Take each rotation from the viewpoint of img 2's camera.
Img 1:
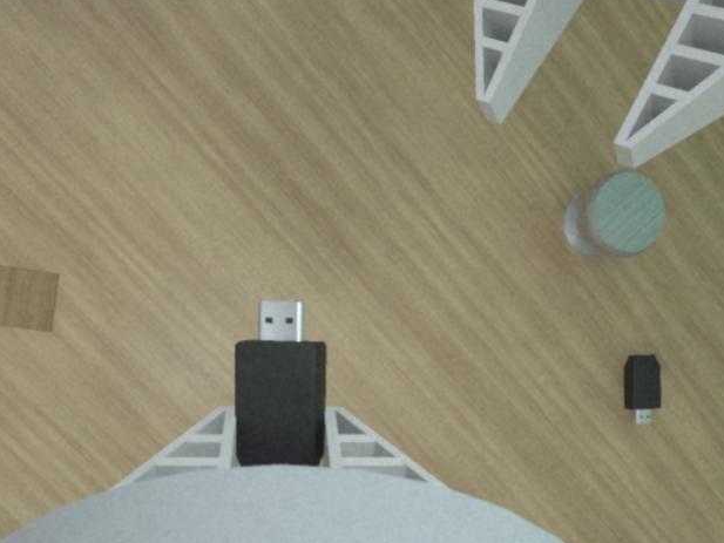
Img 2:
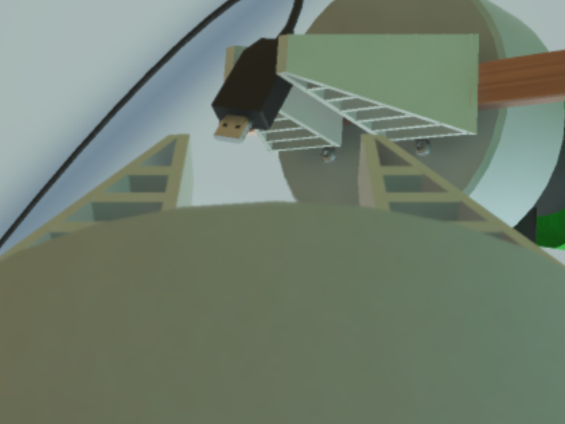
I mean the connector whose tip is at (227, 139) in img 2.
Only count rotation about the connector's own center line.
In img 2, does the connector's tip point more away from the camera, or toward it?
toward
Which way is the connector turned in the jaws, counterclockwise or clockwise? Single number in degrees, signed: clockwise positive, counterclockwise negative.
+17.6
